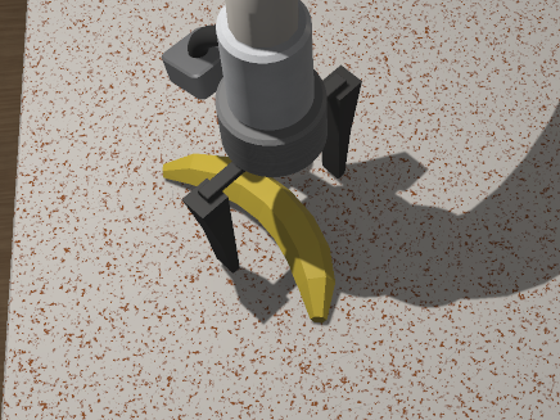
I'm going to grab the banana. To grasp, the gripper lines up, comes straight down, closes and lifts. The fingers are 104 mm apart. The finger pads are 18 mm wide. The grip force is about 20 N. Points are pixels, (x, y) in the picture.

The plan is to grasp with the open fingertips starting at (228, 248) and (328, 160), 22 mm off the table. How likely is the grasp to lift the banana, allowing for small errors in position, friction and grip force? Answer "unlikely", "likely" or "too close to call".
too close to call
